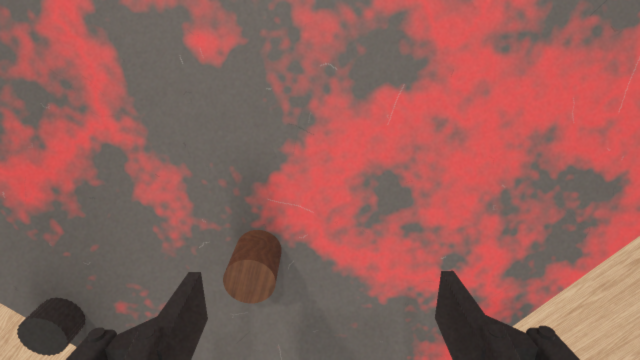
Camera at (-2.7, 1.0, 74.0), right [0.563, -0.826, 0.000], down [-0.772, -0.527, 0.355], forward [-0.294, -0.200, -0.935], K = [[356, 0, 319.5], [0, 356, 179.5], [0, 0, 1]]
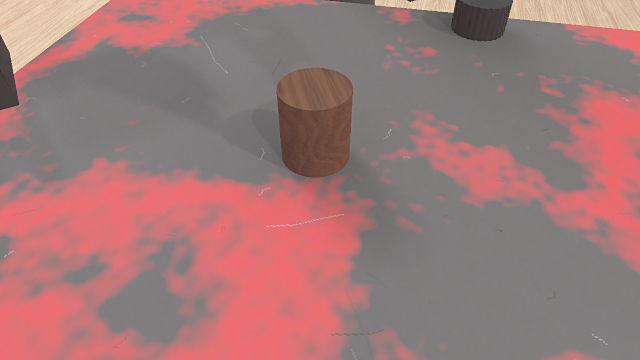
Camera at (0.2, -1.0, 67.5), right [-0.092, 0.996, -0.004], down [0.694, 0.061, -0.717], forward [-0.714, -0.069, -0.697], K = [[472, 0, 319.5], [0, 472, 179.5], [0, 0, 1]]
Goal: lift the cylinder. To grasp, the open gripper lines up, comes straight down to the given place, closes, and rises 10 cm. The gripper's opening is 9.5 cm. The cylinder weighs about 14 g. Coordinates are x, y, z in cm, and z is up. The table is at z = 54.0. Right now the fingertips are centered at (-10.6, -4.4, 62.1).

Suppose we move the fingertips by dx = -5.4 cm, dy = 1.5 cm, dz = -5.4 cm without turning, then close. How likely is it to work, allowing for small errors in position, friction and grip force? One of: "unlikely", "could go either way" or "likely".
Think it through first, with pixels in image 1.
Open fingertips: (165, 286) and (327, 285)
Their height above the table: 2.7 cm
Way in: clear.
The fingers overlap it by 0.6 cm from their tips.
Width at the pads: 2.9 cm
Once gripped, the pads press on it head-on.
Weight: about 14 g
Center of mass: (254, 264), 0.6 cm horizontally from the middle of where it's gripped
The pads can hold that.
Answer: likely
